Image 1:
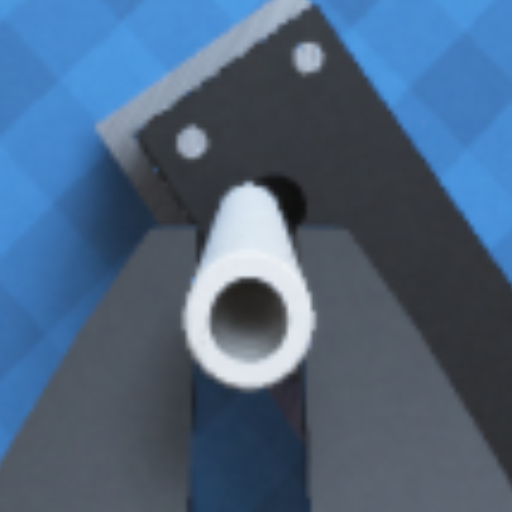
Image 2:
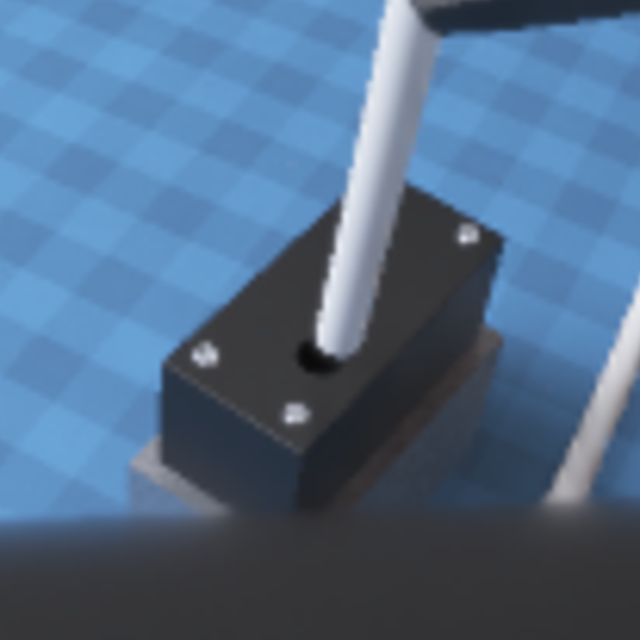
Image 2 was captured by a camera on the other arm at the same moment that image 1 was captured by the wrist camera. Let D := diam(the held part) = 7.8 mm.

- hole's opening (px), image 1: (274, 207)
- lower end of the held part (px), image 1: (248, 217)
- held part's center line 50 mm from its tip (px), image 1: (248, 249)
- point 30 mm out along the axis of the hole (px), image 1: (304, 220)
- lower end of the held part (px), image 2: (339, 336)
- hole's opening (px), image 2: (320, 356)
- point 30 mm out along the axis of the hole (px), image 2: (339, 236)
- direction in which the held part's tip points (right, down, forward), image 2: [-0.02, 0.58, 0.81]
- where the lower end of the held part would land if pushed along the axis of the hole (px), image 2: (332, 375)
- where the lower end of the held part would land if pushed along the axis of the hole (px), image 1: (241, 212)
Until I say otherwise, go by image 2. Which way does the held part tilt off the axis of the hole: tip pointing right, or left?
left
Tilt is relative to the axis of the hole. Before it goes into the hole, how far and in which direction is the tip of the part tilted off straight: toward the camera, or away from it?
5° away from the camera
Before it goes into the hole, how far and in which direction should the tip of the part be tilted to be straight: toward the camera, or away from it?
5° toward the camera
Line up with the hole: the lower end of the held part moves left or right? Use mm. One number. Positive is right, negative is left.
-3
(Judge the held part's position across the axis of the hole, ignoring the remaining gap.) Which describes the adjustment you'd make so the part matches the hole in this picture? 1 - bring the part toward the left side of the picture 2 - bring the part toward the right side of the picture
1
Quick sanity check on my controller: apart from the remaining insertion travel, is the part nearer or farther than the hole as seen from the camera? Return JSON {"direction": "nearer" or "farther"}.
{"direction": "nearer"}
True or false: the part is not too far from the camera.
True
